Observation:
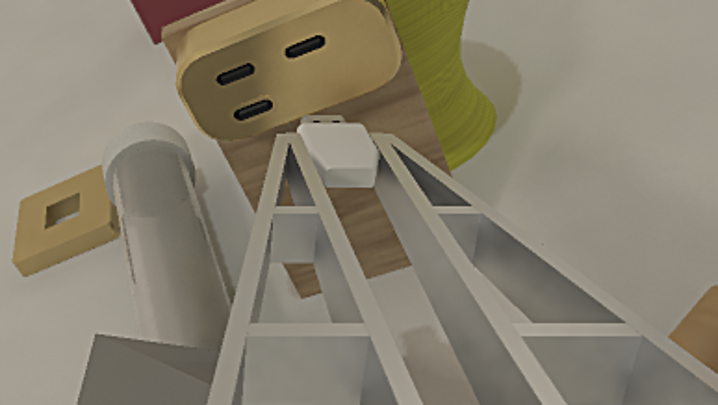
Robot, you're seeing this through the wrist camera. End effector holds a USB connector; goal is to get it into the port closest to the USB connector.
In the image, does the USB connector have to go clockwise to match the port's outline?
No.
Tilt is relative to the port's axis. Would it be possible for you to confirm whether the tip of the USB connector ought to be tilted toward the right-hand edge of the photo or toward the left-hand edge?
It ought to be tilted toward the right-hand edge.
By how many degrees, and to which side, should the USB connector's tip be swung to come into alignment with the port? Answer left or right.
6 degrees, right
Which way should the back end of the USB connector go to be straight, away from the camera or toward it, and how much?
Away from the camera, 9 degrees.
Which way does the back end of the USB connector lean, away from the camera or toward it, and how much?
Toward the camera, 9 degrees.
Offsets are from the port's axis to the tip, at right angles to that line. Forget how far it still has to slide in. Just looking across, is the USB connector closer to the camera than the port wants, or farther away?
farther away
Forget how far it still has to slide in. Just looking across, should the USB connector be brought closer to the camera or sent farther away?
closer
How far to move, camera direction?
3.2 mm toward the camera.
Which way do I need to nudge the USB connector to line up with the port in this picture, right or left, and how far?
Left, 0.6 mm
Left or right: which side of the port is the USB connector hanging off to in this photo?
right
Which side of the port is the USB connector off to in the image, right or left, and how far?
Right, 0.6 mm
